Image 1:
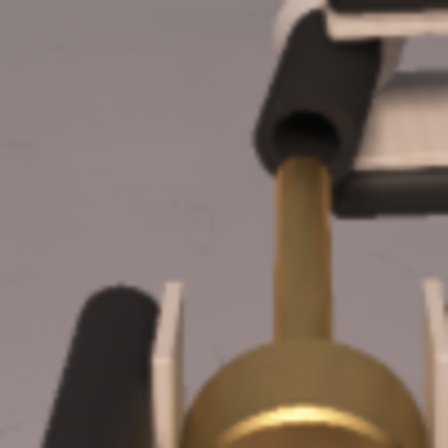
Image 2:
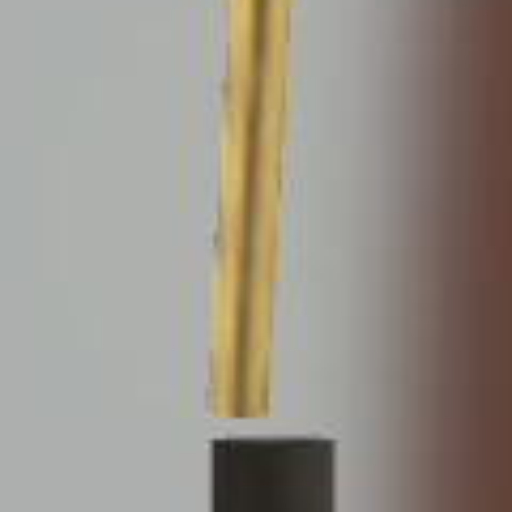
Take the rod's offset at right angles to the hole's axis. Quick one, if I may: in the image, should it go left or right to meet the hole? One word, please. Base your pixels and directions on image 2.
right
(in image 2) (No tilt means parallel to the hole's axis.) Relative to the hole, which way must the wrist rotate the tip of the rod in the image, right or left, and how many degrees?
Right, 3 degrees
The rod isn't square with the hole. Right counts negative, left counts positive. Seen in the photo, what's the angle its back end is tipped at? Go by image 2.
-3°
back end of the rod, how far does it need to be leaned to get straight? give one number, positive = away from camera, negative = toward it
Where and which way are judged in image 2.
+8°
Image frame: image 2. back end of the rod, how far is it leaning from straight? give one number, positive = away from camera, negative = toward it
-8°
